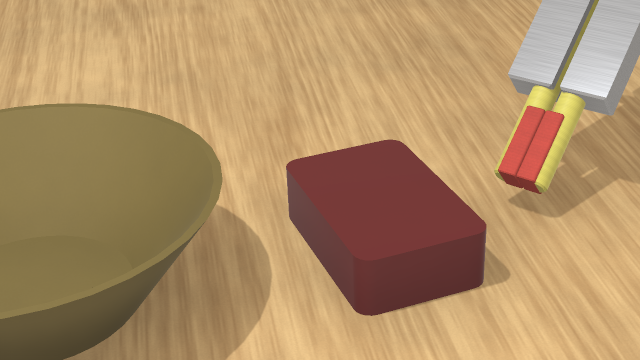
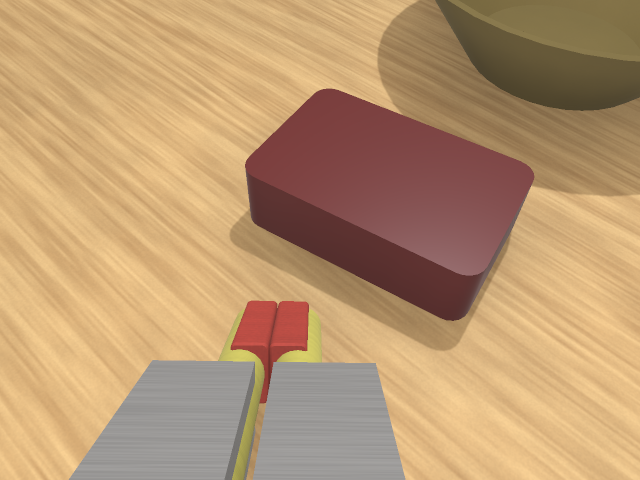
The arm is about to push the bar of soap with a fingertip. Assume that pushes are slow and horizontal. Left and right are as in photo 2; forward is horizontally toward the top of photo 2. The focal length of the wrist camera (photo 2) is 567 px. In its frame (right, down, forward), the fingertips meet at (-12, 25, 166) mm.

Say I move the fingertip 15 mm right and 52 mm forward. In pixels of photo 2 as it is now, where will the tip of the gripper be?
(326, 195)

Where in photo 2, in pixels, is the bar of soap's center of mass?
(385, 194)

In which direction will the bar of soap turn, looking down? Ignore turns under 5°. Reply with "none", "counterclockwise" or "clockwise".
clockwise
